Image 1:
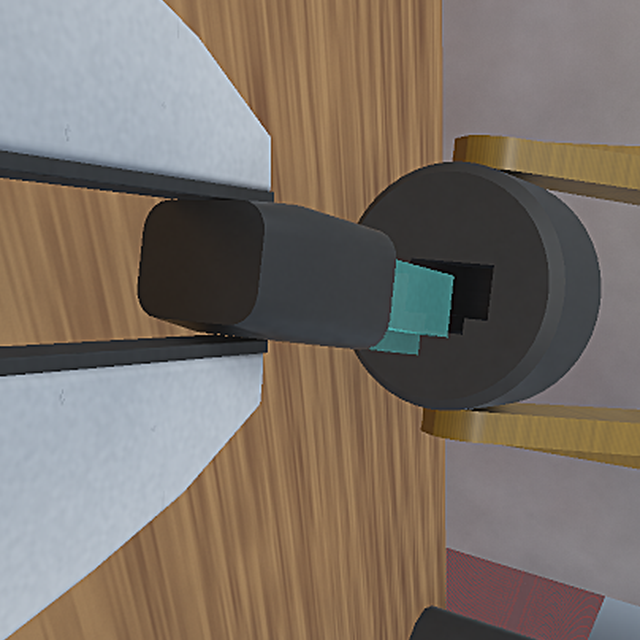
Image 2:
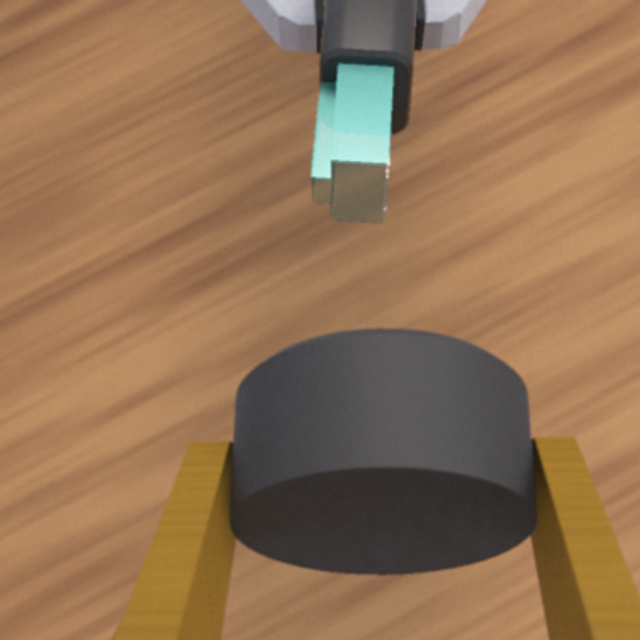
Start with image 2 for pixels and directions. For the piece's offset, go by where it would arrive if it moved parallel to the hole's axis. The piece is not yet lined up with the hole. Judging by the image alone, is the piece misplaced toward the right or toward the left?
Toward the left
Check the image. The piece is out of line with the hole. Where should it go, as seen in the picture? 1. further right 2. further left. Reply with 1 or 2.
1
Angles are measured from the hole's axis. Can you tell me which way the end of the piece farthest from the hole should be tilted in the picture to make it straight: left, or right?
Left
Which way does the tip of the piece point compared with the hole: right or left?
Left
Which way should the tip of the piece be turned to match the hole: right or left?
Right
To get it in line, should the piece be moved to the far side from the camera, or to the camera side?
To the far side from the camera, 6 mm.
